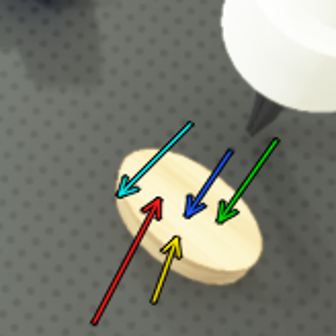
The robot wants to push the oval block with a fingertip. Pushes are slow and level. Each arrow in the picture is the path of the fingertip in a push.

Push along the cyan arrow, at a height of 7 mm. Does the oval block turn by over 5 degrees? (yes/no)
yes
